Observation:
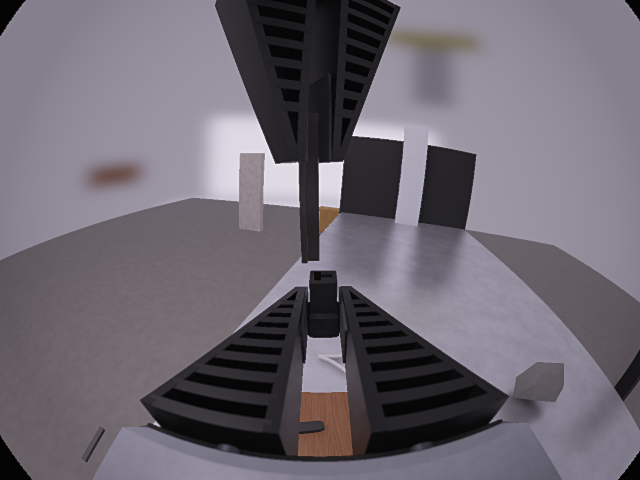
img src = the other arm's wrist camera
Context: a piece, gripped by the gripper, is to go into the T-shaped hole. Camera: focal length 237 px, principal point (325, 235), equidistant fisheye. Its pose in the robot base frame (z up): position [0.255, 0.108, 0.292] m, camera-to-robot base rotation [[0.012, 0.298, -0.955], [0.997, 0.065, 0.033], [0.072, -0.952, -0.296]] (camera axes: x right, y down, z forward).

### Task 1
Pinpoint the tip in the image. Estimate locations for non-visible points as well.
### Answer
(311, 259)
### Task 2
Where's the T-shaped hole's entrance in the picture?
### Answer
(323, 275)
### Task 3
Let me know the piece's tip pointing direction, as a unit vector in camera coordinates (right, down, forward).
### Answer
[0.00, 0.93, 0.37]
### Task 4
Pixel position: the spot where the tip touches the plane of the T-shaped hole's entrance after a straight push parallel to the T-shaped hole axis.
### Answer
(311, 269)
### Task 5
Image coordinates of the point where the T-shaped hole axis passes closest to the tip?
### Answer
(323, 265)
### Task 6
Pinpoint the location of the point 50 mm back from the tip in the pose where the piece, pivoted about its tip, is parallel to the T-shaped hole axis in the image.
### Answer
(308, 139)
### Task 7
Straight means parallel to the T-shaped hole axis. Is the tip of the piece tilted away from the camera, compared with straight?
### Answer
Yes
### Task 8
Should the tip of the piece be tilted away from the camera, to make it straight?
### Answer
No
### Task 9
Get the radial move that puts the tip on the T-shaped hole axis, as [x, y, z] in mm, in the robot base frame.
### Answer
[5.9, 5.2, 0.4]
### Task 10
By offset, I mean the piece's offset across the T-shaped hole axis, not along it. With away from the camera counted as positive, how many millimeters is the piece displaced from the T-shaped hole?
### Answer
6 mm
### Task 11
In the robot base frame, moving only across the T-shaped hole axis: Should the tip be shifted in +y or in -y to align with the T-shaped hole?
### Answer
+y
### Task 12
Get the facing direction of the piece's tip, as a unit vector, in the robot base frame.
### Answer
[-0.07, 0.07, -0.99]
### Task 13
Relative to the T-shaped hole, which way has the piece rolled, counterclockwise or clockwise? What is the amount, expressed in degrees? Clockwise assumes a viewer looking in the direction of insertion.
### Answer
Unclear from this view: somewhere between 22 degrees clockwise and 6 degrees counterclockwise. I'd look again from closer, or from another side.
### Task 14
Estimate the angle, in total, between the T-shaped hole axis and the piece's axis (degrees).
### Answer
4 degrees
